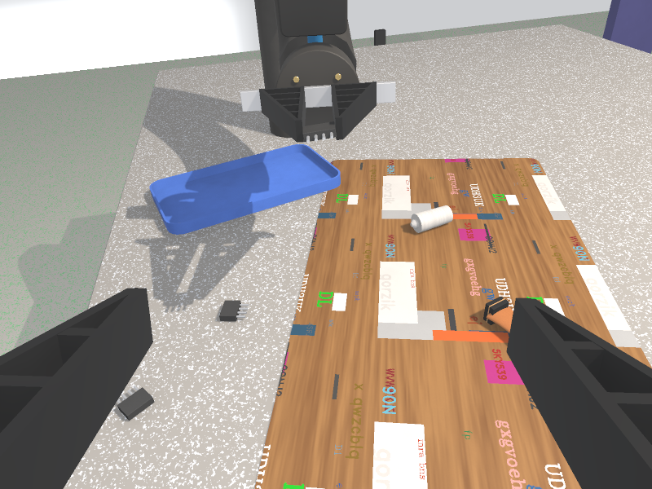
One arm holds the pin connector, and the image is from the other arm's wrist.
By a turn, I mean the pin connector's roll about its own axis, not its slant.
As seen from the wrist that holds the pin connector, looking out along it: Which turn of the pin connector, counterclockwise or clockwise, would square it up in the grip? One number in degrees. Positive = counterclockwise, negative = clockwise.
5.5
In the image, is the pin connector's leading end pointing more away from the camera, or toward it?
toward
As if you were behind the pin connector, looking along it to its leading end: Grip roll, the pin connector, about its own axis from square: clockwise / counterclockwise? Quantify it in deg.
clockwise, 5.5 deg
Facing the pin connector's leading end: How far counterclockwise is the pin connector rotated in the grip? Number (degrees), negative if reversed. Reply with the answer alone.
5.5
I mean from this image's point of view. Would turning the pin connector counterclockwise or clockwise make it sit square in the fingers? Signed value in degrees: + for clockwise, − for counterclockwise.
5.5
